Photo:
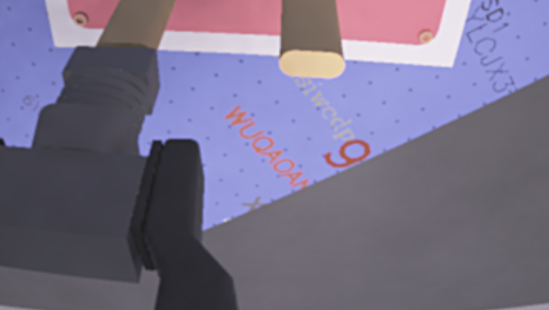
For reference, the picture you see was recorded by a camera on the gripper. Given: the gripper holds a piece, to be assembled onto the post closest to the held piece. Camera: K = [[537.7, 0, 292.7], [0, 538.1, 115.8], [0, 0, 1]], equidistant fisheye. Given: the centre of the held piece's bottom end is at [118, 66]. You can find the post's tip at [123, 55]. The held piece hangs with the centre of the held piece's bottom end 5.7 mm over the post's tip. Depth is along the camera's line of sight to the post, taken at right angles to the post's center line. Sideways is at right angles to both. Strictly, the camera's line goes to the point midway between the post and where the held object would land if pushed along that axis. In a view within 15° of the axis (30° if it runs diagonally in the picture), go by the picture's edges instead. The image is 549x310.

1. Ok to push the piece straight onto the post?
Yes. It's lined up and straight, so guide it straight on.
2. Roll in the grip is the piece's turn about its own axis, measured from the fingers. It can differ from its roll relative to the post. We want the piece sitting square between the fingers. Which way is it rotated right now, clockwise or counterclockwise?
Right now it's rotated clockwise, by 3.9°.
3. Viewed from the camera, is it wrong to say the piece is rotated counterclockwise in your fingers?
Yes
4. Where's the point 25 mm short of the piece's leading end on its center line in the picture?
[94, 124]
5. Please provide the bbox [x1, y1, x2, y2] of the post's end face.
[93, 42, 154, 68]
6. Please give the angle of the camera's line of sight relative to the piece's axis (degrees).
39.2
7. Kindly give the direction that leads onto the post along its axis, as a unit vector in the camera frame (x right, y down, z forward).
[0.00, -0.65, 0.76]
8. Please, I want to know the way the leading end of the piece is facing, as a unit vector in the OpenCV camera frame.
[0.00, -0.65, 0.76]
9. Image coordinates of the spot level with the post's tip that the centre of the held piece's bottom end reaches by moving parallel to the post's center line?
[123, 55]
